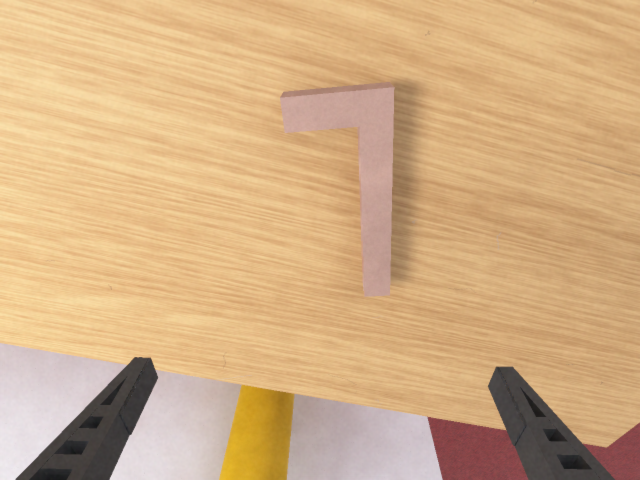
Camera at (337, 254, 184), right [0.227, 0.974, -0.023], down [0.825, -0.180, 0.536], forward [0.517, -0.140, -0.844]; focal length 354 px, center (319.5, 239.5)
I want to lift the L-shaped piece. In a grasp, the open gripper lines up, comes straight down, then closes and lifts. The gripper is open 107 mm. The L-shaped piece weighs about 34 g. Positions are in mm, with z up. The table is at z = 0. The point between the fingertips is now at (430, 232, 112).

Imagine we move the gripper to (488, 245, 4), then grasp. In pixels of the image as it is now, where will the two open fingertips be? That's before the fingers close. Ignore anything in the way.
(282, 283) and (446, 287)

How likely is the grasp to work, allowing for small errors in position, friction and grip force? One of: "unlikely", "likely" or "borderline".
likely

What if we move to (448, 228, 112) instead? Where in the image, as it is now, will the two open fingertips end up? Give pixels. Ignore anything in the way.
(170, 401) and (480, 410)
